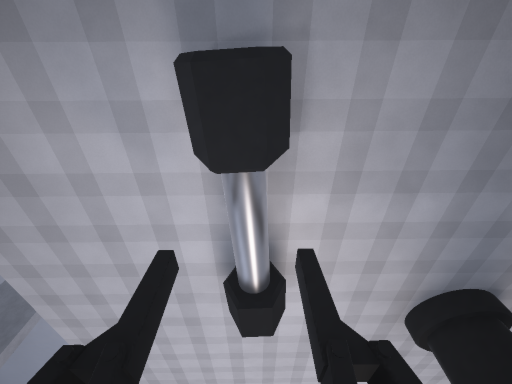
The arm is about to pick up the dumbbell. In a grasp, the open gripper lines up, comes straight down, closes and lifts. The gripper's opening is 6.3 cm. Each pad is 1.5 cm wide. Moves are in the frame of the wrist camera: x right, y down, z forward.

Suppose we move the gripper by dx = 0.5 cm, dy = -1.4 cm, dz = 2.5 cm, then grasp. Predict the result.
It's held firmly, and lifts cleanly.

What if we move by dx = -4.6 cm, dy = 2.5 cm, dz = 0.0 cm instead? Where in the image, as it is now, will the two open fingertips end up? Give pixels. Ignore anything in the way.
(88, 308) and (208, 306)

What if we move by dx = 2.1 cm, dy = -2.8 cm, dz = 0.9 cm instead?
(219, 205) and (329, 203)

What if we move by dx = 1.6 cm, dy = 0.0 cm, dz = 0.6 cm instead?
(209, 256) and (323, 255)

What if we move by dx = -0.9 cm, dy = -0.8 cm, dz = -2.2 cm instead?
(137, 256) and (285, 254)

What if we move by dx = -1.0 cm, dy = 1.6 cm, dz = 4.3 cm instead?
(184, 263) and (271, 262)

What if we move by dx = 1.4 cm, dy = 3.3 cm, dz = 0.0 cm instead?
(203, 321) and (322, 320)

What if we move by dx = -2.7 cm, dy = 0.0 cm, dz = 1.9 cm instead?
(142, 250) and (245, 249)

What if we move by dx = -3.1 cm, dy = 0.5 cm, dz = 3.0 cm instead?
(146, 253) and (241, 251)
